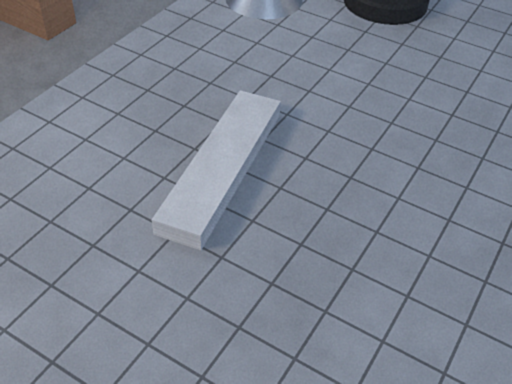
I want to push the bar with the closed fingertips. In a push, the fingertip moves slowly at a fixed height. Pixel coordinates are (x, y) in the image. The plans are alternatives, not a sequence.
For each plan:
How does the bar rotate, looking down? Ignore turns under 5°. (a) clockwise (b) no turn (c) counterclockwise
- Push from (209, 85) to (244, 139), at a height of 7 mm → a
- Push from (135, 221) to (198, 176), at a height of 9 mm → c
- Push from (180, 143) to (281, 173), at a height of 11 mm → a
